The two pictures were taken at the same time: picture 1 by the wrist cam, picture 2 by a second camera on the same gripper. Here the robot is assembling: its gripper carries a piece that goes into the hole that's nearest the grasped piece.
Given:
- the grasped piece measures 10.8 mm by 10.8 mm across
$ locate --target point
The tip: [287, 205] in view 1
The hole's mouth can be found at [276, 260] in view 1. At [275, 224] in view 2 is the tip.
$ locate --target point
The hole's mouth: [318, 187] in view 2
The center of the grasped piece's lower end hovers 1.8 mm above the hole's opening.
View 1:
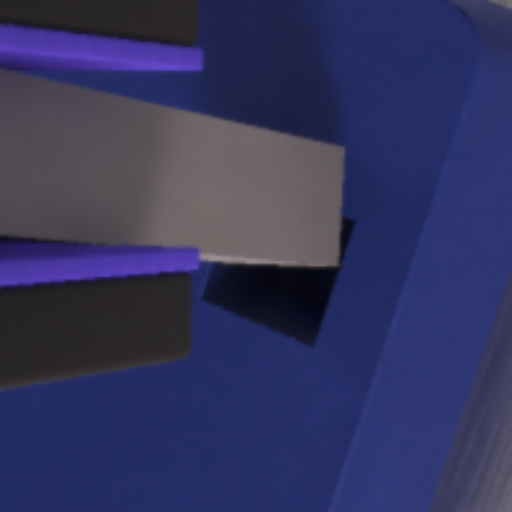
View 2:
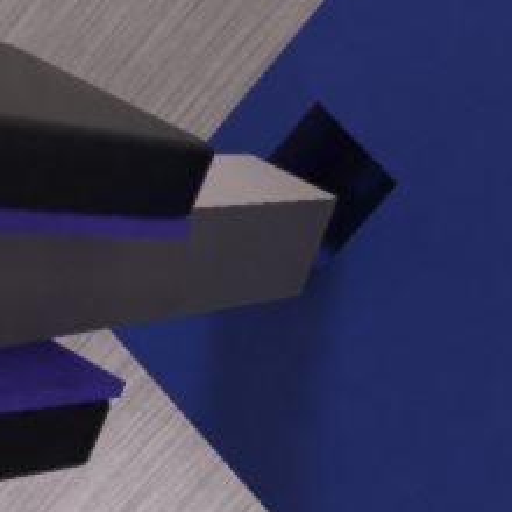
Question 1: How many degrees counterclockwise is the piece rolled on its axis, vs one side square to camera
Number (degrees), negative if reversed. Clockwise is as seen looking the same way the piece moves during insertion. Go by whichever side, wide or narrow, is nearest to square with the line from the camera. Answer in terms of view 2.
-29

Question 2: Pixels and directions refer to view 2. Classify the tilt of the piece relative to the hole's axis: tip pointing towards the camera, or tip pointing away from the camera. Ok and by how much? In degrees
towards, 1°

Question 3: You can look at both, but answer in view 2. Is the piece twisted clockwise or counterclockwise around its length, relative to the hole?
counterclockwise

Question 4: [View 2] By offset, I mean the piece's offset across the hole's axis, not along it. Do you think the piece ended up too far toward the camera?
No

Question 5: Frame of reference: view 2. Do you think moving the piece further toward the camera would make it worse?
No

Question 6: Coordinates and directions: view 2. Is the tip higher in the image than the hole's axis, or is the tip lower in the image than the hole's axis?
lower

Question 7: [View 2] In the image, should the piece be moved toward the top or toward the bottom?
Top
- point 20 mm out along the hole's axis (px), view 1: [171, 271]
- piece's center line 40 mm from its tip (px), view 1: [44, 167]
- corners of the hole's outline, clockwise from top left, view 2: [317, 102], [397, 184], [319, 273], [242, 190]
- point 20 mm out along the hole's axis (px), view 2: [224, 173]
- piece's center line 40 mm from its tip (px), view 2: [42, 246]
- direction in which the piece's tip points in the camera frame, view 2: [0.42, -0.07, 0.90]
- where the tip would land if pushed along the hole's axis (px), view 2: [283, 225]
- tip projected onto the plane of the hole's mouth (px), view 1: [296, 205]

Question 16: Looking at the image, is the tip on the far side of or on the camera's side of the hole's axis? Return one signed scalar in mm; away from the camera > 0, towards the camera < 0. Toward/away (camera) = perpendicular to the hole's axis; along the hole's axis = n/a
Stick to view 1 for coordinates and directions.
-2.5

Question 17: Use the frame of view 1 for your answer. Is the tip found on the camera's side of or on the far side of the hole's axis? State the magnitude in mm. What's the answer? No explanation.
camera's side, 2.5 mm
